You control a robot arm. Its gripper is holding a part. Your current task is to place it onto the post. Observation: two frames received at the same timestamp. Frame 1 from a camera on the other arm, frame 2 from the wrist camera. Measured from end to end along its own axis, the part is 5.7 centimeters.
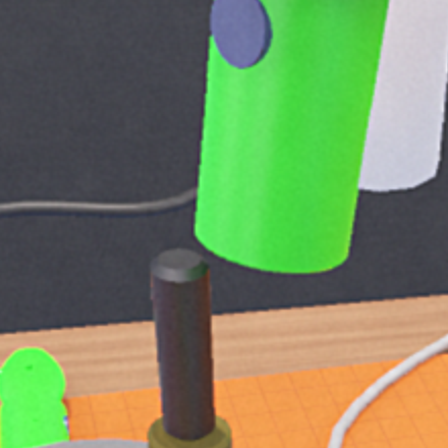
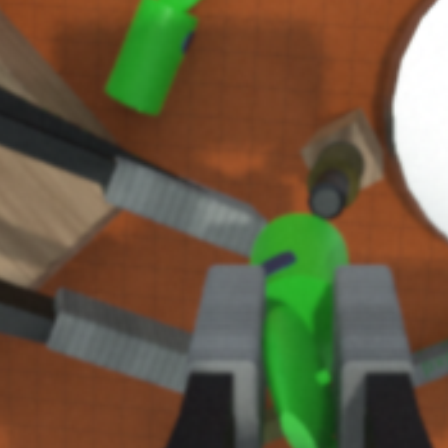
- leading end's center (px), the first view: [272, 242]
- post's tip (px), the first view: [179, 259]
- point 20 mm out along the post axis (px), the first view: [167, 66]
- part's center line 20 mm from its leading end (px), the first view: [297, 40]
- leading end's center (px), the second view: [299, 259]
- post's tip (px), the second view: [326, 202]
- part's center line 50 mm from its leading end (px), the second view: [299, 409]
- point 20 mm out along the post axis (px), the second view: [318, 222]
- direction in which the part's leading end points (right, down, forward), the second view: [0.00, -0.41, 0.91]
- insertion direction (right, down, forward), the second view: [0.08, -0.27, 0.96]
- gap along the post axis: 3 mm
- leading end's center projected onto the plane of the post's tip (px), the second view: [300, 256]
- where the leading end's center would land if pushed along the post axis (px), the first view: [272, 268]
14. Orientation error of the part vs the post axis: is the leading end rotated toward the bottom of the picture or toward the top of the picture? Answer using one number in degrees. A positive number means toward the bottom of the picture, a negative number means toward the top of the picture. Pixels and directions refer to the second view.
-9
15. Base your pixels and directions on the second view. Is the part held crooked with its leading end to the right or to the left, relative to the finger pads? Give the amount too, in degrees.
0°
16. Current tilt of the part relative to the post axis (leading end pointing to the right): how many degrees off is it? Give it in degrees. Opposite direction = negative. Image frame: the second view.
-5
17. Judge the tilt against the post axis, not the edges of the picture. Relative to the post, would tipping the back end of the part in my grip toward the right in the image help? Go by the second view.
No
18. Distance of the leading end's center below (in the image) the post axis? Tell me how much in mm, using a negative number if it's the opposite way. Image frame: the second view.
+9
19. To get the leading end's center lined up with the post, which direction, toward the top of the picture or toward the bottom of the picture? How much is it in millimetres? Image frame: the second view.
up, 9 mm
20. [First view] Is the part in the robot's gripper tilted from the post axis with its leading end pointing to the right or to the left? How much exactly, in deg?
left, 7°
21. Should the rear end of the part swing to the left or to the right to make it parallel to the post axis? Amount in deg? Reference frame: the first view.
left, 7°
